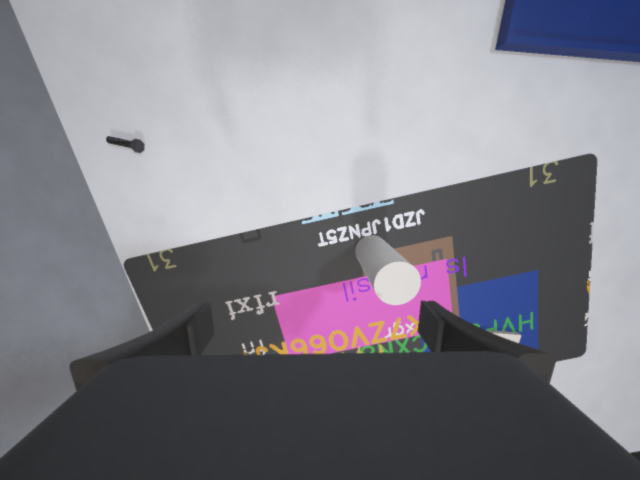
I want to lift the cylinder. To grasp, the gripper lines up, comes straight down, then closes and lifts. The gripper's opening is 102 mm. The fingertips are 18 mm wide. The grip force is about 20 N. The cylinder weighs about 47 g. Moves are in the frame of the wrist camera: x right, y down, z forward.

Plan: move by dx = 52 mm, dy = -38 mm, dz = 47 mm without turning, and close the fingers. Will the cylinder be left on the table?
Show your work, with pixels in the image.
Open fingertips: (318, 241) and (464, 240)
Their height above the table: 55 mm
Way in: clear.
The fingers overlap it by 19 mm from their tips.
They meet a corner or a slope.
That's too steep for friction to hold.
Answer: Yes

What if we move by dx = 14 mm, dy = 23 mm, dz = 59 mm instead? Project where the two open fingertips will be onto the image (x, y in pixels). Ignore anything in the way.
(267, 323) and (404, 321)

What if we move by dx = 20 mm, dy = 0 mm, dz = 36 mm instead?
(269, 299) and (426, 298)
